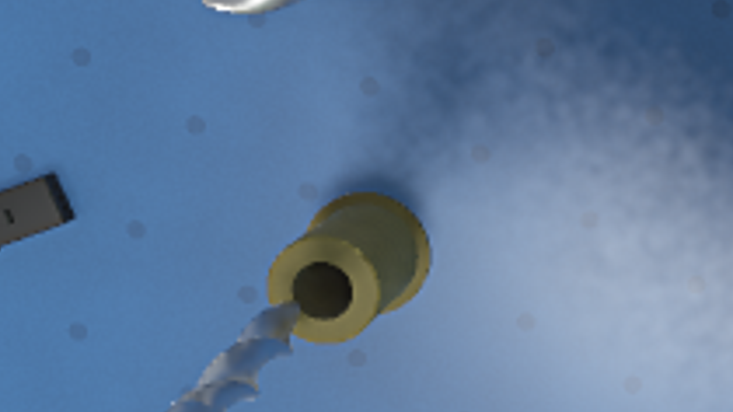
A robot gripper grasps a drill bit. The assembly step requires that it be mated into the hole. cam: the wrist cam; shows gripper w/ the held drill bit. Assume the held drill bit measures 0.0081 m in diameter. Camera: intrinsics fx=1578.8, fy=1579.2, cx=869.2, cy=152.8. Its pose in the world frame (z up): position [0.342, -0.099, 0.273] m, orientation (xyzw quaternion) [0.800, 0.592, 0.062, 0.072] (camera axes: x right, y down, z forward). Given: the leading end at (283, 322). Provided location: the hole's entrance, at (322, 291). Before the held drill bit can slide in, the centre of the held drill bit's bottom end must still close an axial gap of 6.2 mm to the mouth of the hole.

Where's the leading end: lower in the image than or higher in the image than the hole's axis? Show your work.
Leading end at (283, 322), hole at (322, 291)
Gap along the axis ≈ 6.2 mm
Pushed straight in, it lands at (297, 311)
Its miss has a component of 20.5 px down in the image
Scale that way ≈ 5.95 px/mm
Offset = 20.5 / 5.95 = 3.4 mm
So: lower
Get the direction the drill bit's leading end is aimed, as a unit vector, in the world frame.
[-0.02, -0.12, -0.99]
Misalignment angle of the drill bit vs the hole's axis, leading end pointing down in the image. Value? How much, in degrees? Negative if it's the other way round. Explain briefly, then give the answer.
Leading end at (283, 322)
30 mm back along its center line: (233, 381)
If it were straight, that would be at (208, 385)
The difference has a component of 3.8 px up in the image
At about 6.84 px/mm, that's 3.8 / 6.84 = 0.6 mm
Its tail end leans asin(0.6 / 30) = 1° that way, so its leading end points down in the image
So: +1
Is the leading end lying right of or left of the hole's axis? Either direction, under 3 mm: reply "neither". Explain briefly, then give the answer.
Leading end at (283, 322), hole at (322, 291)
Gap along the axis ≈ 6.2 mm
Pushed straight in, it lands at (297, 311)
Its miss has a component of 26.9 px left
Scale that way ≈ 6.19 px/mm
Offset = 26.9 / 6.19 = 4.3 mm
So: left
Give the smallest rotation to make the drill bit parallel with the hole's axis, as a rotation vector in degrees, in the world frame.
[7, -1, 0]
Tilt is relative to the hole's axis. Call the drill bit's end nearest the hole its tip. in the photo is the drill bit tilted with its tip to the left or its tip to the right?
left
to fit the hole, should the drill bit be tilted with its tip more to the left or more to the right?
right
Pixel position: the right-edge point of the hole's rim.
(353, 291)
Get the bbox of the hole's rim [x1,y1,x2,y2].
[292, 261, 353, 320]
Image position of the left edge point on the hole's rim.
(292, 291)
